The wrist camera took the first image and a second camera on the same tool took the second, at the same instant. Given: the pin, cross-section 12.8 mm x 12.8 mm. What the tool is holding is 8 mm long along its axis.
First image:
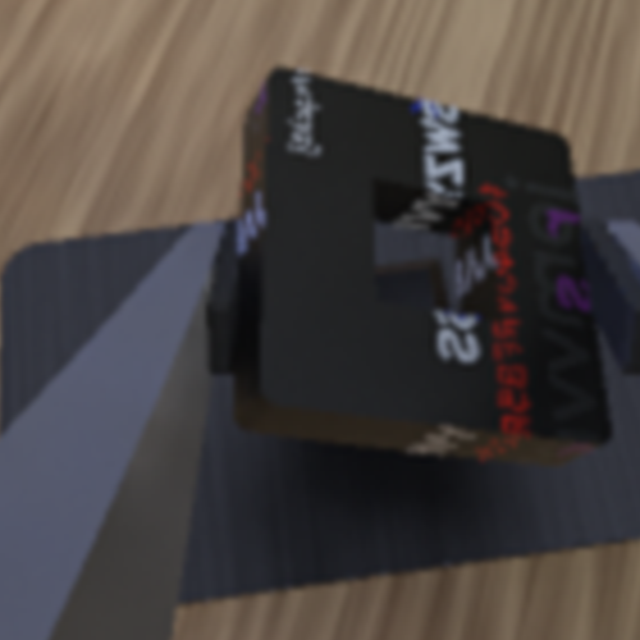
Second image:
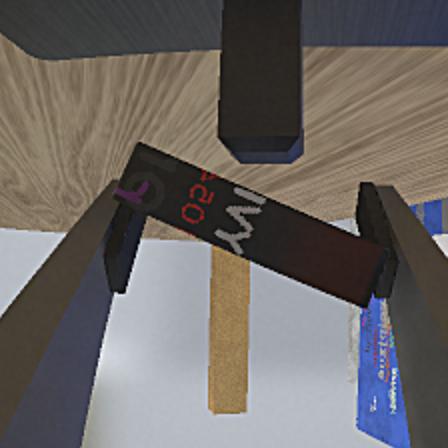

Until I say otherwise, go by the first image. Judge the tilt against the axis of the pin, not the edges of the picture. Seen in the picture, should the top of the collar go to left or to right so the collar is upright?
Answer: left

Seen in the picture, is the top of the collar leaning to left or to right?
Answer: right

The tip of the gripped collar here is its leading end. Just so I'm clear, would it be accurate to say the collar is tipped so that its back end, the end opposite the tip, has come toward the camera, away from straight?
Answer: No

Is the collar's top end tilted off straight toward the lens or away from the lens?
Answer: Away from the lens, 7 degrees.

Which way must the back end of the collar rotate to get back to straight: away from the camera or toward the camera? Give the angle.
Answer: Toward the camera, 7°

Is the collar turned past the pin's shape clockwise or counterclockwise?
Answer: clockwise

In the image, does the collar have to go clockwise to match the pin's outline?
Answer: No.
